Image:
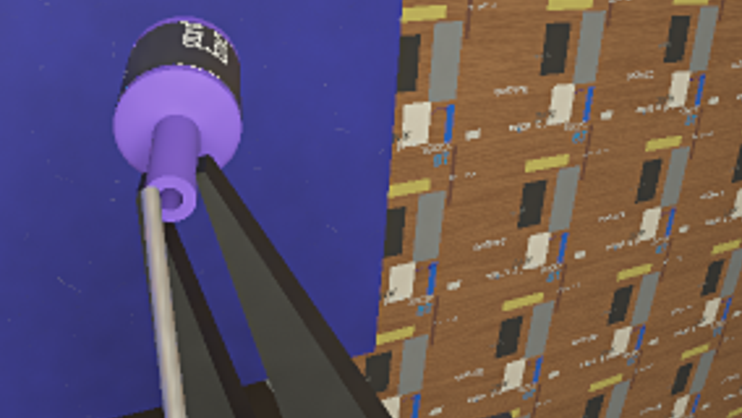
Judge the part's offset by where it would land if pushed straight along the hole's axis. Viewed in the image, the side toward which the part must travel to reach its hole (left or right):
Right
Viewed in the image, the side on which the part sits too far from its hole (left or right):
Left
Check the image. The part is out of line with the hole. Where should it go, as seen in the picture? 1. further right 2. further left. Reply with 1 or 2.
1
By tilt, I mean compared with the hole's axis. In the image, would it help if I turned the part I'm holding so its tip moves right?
Yes
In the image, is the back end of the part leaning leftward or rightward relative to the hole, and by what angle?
Rightward, 10°
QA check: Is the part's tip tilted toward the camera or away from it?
The tip is tilted 16° toward the camera.
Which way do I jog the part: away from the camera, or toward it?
away
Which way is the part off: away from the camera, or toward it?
toward
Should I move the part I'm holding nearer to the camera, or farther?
I should move it farther.
